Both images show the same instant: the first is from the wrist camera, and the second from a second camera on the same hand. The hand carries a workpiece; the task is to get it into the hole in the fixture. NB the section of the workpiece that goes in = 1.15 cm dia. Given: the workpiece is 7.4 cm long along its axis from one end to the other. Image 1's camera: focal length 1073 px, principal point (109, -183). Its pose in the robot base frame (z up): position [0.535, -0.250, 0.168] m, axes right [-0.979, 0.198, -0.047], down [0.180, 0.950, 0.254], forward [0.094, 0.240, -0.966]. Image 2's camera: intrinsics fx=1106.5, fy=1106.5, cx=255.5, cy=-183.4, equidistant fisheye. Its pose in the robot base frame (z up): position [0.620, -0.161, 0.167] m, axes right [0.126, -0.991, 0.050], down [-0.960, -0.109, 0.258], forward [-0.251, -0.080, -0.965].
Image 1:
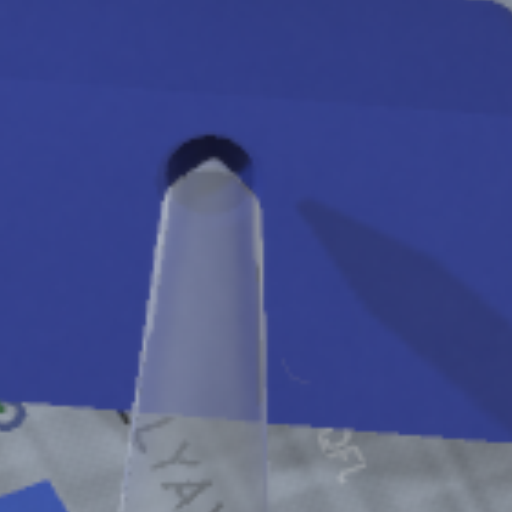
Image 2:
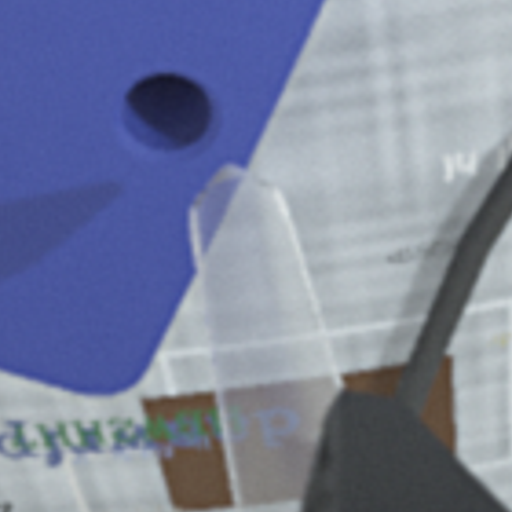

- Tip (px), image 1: (214, 170)
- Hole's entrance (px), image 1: (210, 180)
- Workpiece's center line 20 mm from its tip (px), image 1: (208, 266)
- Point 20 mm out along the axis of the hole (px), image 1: (218, 279)
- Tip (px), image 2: (229, 174)
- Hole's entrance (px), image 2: (166, 117)
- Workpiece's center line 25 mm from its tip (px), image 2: (255, 289)
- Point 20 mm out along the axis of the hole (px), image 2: (162, 202)
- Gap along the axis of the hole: 10 mm
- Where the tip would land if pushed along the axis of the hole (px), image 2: (226, 132)
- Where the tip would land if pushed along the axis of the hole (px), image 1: (210, 125)
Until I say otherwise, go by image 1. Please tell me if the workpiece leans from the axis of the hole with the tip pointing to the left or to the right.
Right
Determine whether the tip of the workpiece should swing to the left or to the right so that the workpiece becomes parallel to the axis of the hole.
Left
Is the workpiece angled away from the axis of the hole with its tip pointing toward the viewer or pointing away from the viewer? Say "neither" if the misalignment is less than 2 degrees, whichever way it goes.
Away
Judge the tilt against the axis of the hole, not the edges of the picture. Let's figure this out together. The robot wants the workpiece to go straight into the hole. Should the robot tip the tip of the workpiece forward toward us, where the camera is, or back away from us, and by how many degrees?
Forward toward us, 4 degrees.
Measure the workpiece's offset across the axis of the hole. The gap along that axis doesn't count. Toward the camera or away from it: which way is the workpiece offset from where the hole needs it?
Toward
